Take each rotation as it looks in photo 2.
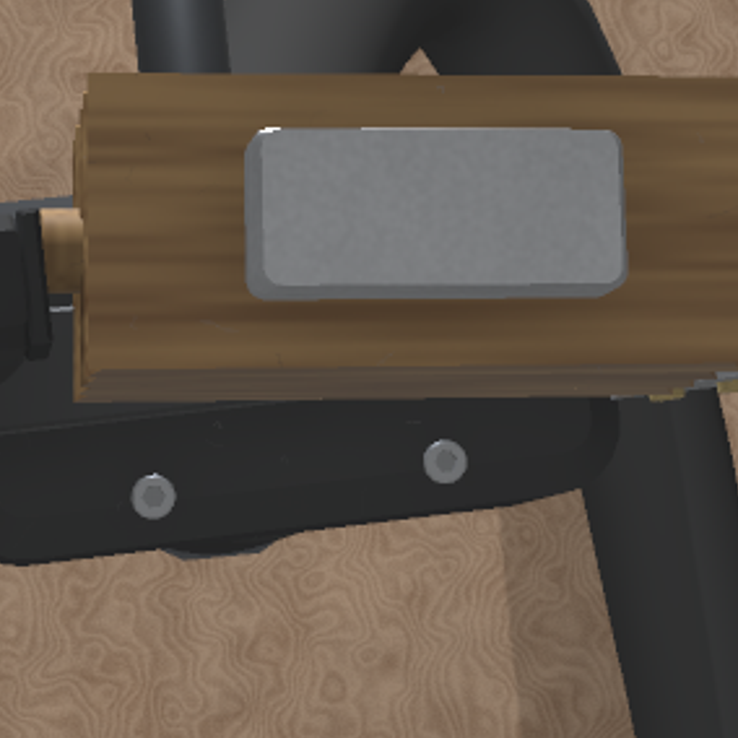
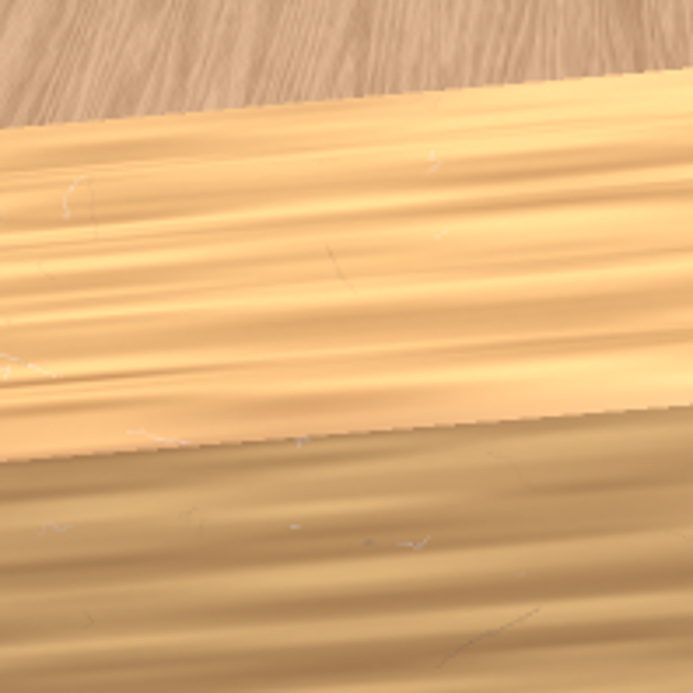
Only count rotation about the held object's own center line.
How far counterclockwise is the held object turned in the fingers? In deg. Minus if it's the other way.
6
